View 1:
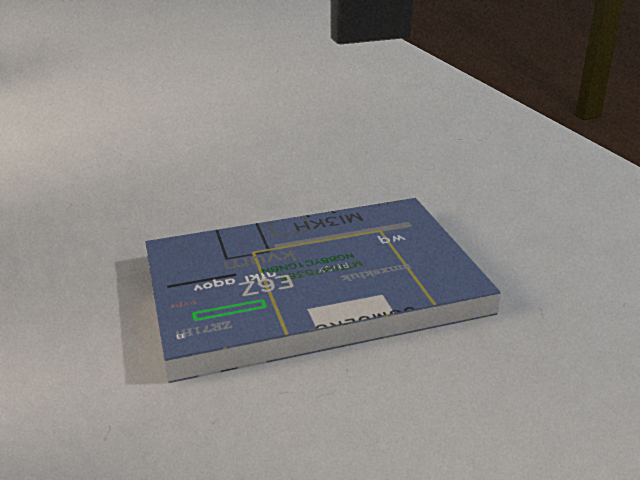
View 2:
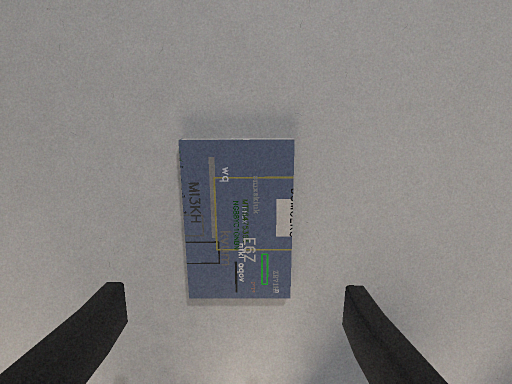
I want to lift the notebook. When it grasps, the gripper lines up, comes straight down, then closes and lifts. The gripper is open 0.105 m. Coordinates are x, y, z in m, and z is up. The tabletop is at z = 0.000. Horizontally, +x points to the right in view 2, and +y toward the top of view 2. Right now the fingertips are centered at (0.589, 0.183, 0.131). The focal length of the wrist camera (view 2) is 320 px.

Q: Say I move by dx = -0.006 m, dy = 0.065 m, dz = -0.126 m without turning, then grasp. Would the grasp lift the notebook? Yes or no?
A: Yes

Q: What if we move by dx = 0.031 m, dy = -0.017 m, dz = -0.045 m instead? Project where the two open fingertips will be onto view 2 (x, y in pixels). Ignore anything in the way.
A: (206, 284) and (372, 286)

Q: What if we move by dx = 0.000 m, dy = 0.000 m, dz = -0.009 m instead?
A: (132, 293) and (339, 295)

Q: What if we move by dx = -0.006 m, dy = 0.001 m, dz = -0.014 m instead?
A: (124, 285) and (325, 288)

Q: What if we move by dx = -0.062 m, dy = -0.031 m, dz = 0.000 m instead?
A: (10, 356) and (216, 359)
